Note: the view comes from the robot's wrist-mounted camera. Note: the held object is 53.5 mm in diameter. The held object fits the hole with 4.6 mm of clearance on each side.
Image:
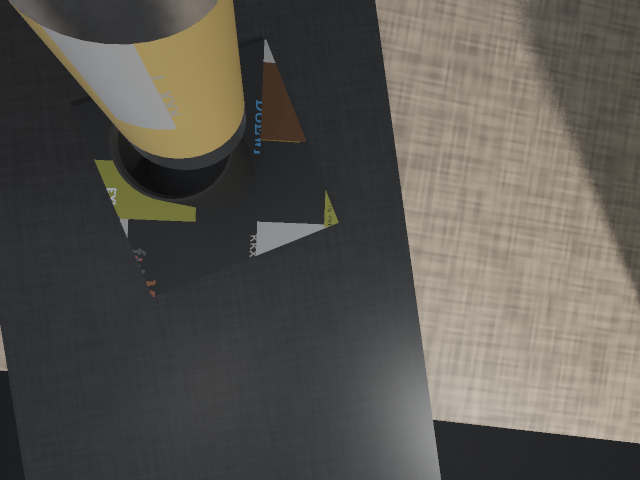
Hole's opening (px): x=172, y=141
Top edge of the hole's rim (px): x=172, y=87
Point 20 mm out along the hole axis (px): x=156, y=130
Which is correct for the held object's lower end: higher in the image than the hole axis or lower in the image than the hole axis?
Higher
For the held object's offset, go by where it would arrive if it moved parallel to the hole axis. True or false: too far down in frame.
False
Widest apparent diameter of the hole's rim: 112 px
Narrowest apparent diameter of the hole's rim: 107 px
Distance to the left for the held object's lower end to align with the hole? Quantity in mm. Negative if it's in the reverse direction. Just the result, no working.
21.1
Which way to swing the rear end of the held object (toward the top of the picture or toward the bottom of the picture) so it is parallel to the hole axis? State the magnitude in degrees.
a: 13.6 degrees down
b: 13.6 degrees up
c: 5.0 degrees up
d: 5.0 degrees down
a
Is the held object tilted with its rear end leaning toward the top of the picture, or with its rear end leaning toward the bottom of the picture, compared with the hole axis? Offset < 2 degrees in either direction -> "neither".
Up
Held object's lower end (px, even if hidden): x=187, y=118
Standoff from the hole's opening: 35.8 mm
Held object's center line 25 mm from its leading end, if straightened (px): x=164, y=95
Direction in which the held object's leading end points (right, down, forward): [-0.17, 0.23, 0.96]
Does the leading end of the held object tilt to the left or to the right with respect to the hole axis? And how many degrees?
5.7 degrees left
